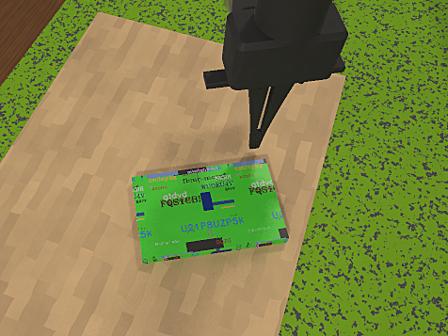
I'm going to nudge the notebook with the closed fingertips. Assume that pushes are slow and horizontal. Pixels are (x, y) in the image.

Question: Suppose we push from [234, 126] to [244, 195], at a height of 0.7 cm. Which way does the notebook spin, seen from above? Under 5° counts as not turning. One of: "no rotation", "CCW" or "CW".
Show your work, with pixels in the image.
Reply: In the image, it goes mostly down.
The center of mass is at [207, 209].
The push's line passes right of the center of mass.
Pushing down, right of the center of mass, turns it clockwise.
Answer: CW
